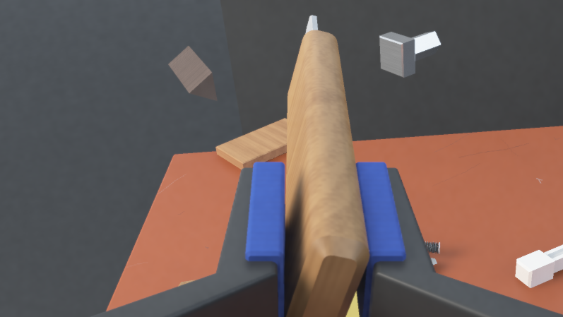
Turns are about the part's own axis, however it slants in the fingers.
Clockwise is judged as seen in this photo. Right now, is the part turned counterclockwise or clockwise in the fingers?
clockwise
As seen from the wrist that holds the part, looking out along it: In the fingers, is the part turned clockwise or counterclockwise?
clockwise
